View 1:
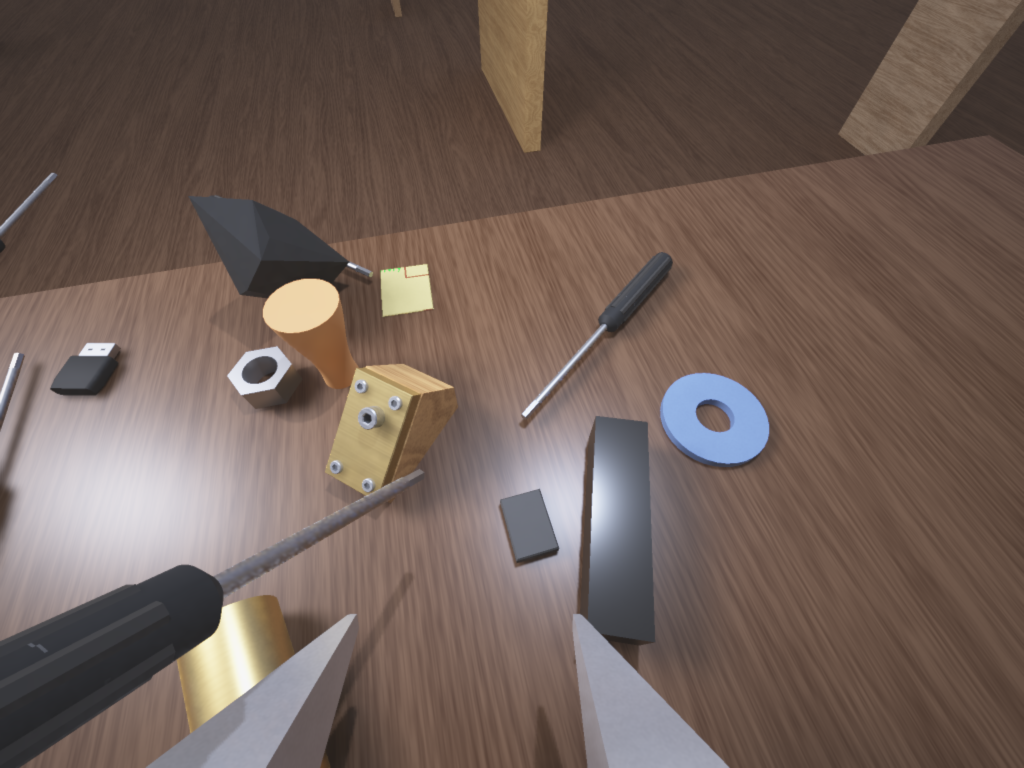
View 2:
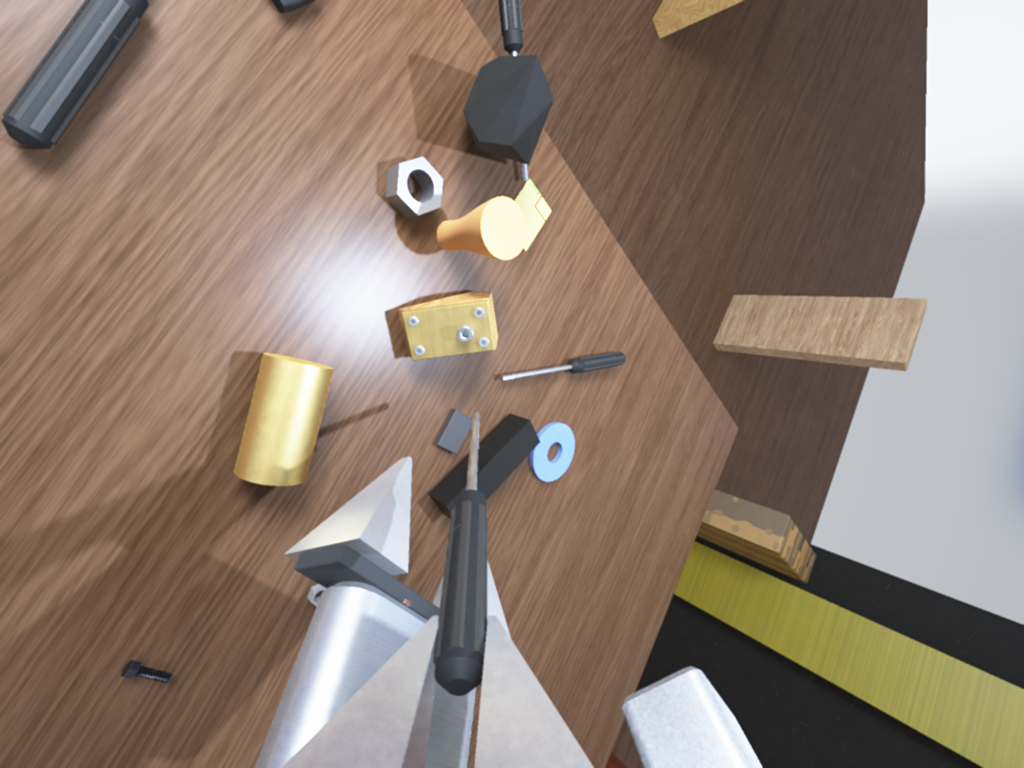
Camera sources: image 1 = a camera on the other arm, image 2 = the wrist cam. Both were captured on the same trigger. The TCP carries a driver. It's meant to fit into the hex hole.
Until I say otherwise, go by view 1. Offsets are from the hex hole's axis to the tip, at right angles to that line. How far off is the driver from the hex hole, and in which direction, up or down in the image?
24.3 mm down
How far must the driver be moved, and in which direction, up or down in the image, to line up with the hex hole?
24.3 mm up
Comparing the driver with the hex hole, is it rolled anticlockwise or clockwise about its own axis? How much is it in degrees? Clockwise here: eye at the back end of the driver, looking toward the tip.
Unclear from this view: probably between 18° clockwise and 10° anticlockwise. I'd look again from closer, or from another side.
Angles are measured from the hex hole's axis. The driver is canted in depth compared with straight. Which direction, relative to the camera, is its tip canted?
Away from the camera
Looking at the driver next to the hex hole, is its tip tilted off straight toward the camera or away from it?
Its tip is tilted off away from the camera.
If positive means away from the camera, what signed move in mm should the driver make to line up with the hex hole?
+29.0 mm
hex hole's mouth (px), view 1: (366, 418)
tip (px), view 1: (419, 474)
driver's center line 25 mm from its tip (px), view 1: (374, 500)
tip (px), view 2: (476, 414)
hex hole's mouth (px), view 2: (465, 334)
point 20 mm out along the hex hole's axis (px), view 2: (460, 343)
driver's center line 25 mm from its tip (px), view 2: (474, 437)
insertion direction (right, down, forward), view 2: [0.00, -0.34, 0.94]
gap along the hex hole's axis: 22.2 mm
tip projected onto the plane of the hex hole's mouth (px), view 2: (479, 398)
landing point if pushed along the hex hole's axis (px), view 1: (451, 457)
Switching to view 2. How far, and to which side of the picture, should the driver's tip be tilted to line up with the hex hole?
3° to the right
